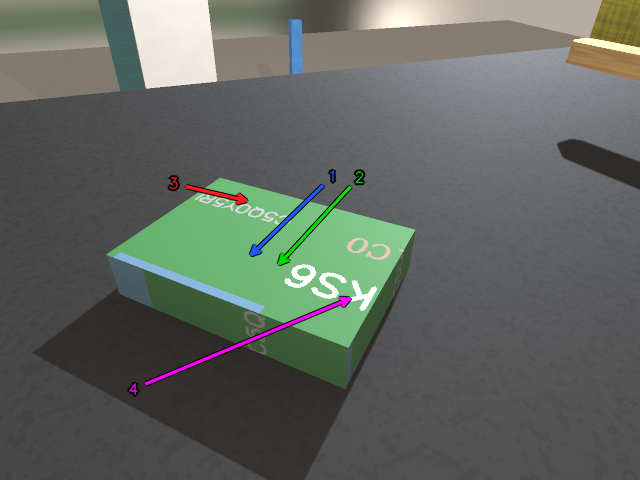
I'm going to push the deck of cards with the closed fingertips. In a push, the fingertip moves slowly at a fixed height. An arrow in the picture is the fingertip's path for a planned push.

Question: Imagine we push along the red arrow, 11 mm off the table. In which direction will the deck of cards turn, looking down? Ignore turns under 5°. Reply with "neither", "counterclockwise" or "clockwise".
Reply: clockwise

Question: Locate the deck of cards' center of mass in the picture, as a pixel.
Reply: (269, 261)
